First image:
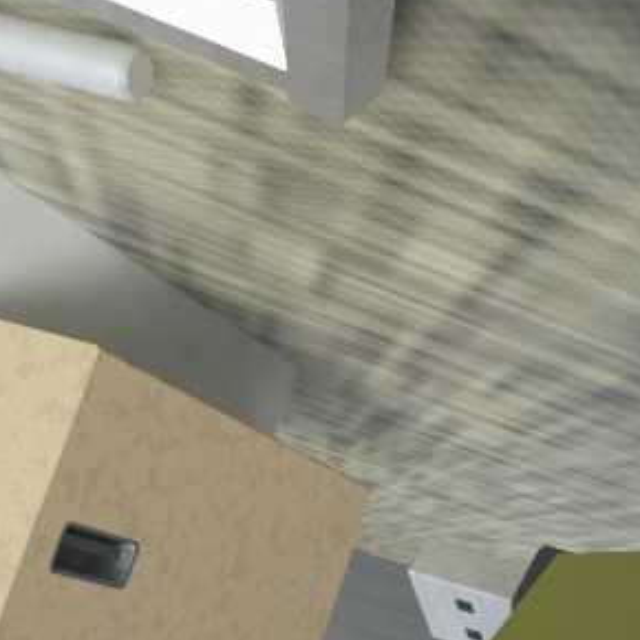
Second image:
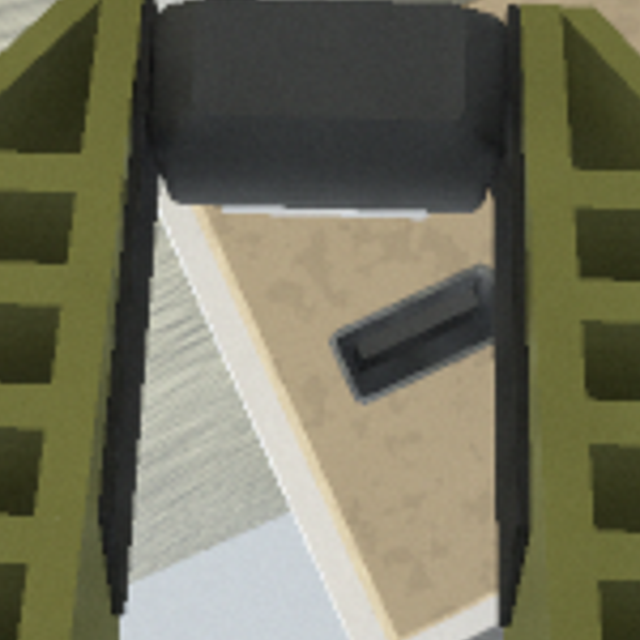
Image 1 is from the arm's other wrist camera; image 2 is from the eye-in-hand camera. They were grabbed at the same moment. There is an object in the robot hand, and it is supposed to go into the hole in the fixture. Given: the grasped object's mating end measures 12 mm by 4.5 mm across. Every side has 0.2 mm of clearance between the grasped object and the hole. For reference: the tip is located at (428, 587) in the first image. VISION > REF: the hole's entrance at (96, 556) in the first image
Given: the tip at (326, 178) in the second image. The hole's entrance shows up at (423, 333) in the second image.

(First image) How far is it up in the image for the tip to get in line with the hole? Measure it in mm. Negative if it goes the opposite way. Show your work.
Tip at (428, 587), hole at (96, 556)
Gap along the axis ≈ 41.8 mm
Pushed straight in, it lands at (91, 486)
Its miss has a component of 65.9 px up in the image
Scale that way ≈ 9.12 px/mm
Offset = 65.9 / 9.12 = 7.2 mm
So: -7.2
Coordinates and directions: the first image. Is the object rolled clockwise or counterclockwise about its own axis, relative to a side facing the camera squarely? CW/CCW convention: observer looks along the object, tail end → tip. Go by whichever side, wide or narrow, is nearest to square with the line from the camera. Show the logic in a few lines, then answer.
Across its tip, its midline runs from (418, 605) to (439, 570)
Square to the camera, that would run from (422, 609) to (435, 566)
So it's rolled about 29° clockwise
So: clockwise
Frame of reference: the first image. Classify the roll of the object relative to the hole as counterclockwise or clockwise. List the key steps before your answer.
Across its tip, its midline runs from (418, 605) to (439, 570)
Matched to the hole, that would run from (421, 609) to (436, 566)
So it's rolled about 27° clockwise
So: clockwise
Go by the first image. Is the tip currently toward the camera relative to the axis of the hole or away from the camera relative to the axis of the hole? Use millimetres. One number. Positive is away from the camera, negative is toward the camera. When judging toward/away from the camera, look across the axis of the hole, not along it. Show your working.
Tip at (428, 587), hole at (96, 556)
Gap along the axis ≈ 41.8 mm
Pushed straight in, it lands at (91, 486)
Its miss has a component of 29.1 px toward the camera
Scale that way ≈ 6.07 px/mm
Offset = 29.1 / 6.07 = 4.8 mm
So: -4.8
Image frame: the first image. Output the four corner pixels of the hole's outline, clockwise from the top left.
(67, 525), (137, 546), (122, 585), (51, 568)
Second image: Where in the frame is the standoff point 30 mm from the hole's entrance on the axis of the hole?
(443, 281)
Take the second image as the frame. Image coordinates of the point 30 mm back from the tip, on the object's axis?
(329, 70)
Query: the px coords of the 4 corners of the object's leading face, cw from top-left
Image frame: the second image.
(225, 136), (429, 143), (428, 219), (221, 213)
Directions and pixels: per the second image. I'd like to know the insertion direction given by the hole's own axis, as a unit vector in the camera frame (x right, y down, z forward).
[-0.03, 0.29, 0.96]
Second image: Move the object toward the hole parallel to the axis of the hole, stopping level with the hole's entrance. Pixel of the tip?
(323, 272)
